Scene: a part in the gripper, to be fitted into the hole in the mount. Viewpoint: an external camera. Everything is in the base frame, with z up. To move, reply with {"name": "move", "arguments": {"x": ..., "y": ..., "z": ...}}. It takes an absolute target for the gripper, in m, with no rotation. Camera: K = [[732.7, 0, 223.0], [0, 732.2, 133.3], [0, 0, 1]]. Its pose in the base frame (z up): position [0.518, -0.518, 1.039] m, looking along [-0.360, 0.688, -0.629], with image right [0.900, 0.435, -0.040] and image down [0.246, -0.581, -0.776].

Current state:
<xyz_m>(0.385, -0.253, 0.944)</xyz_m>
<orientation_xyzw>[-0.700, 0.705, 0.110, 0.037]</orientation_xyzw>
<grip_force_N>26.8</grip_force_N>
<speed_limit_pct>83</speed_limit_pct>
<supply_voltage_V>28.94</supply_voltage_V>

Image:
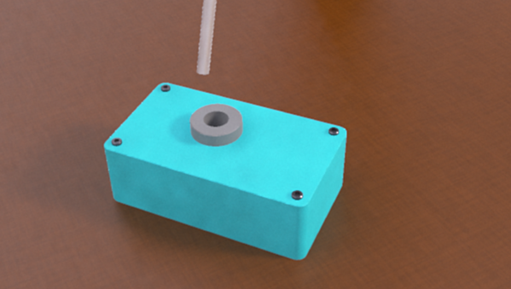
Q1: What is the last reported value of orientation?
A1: [-0.700, 0.705, 0.110, 0.037]
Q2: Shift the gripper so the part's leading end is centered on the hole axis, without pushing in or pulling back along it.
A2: {"name": "move", "arguments": {"x": 0.390, "y": -0.253, "z": 0.944}}
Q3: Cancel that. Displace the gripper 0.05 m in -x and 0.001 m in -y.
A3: {"name": "move", "arguments": {"x": 0.335, "y": -0.254, "z": 0.944}}
